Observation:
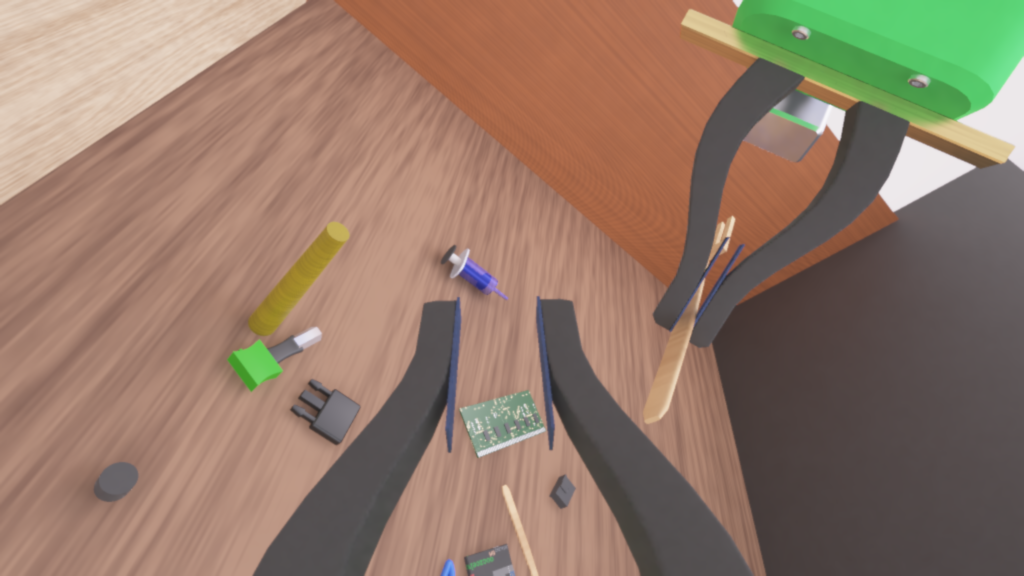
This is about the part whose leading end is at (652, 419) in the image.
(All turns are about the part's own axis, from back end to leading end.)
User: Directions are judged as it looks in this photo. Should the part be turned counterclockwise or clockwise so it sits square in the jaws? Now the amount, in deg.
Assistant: 26° counterclockwise
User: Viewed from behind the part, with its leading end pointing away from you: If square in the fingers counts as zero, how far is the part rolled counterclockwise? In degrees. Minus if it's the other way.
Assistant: 26
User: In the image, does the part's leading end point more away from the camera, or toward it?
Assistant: toward
